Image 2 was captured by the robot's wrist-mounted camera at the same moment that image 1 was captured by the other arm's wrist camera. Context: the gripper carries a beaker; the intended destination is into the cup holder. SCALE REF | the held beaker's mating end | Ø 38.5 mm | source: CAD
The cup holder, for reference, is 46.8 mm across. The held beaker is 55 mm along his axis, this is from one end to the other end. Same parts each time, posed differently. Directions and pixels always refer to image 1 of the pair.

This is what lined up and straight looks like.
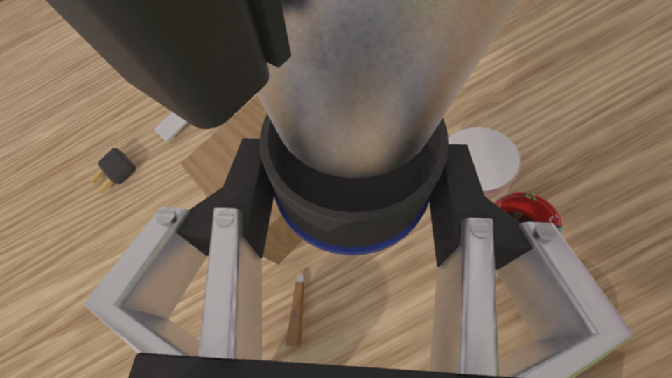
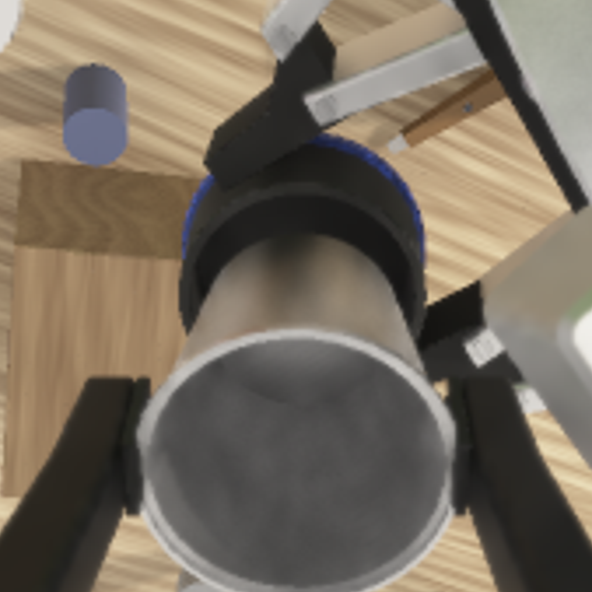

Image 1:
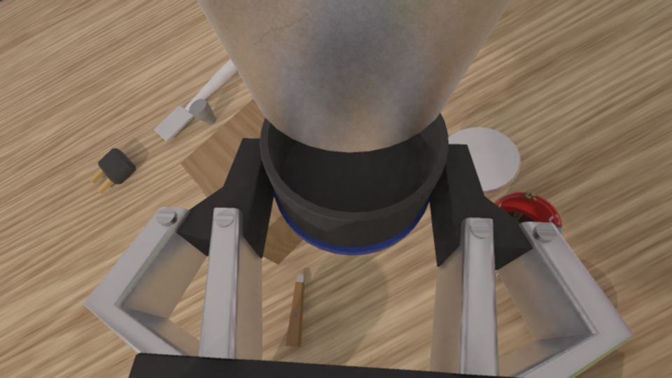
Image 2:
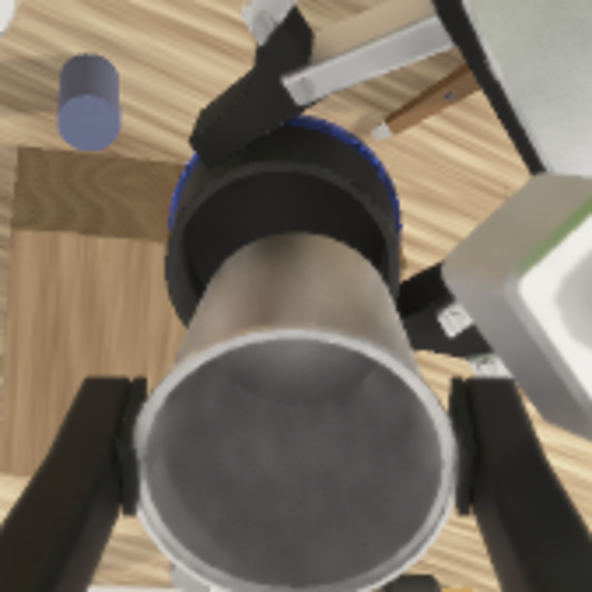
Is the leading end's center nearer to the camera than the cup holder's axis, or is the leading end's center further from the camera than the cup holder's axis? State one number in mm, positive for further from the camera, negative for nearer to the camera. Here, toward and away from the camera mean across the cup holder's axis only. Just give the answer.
-3.6
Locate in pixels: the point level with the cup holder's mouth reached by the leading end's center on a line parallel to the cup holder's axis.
(349,143)

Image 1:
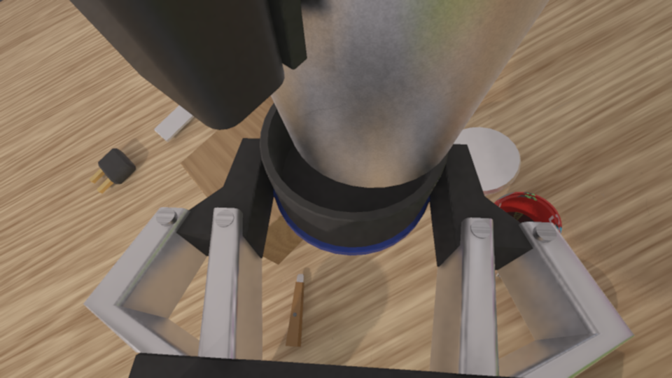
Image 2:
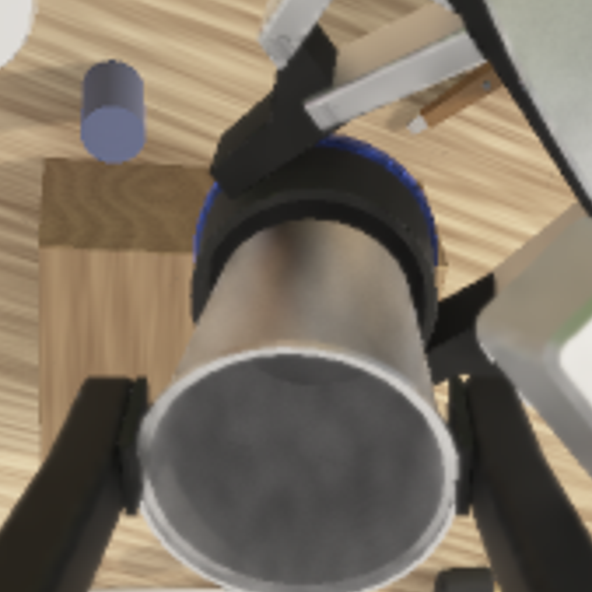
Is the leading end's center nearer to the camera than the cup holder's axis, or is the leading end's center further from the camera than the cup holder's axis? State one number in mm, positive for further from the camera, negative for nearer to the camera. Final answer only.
-3.0
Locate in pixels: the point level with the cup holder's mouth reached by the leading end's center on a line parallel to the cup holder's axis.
(368,142)

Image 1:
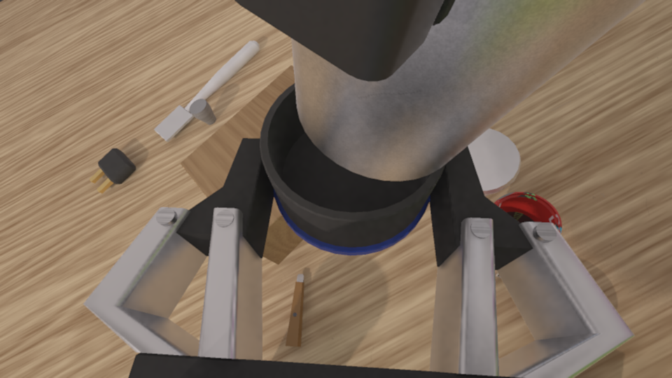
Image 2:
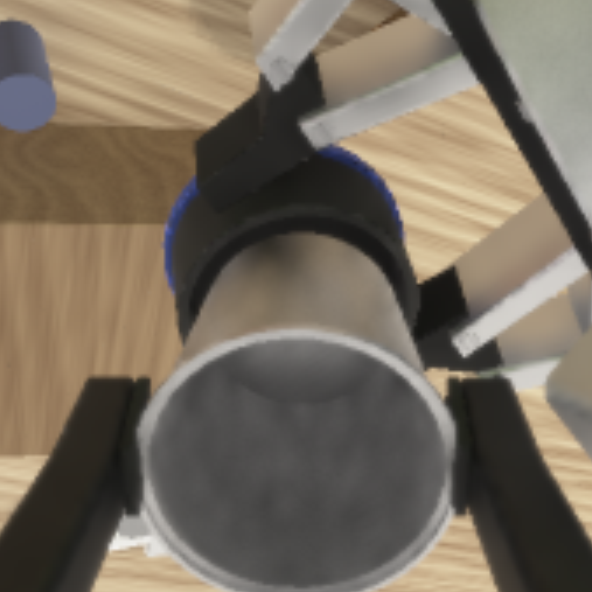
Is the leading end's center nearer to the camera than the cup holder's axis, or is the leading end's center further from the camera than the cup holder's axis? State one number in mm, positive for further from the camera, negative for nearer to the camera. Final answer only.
-2.1
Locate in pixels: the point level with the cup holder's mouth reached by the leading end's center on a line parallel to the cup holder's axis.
(375,140)

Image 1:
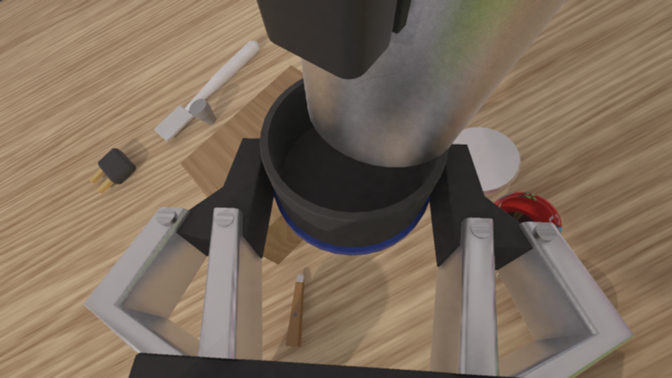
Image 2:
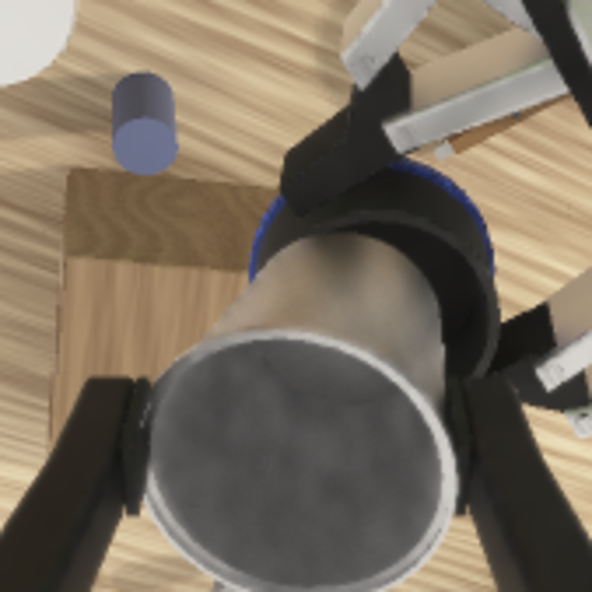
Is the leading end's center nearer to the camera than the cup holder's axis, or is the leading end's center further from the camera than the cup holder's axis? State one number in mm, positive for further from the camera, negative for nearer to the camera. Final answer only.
+3.6
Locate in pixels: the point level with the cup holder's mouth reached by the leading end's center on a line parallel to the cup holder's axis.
(380,123)
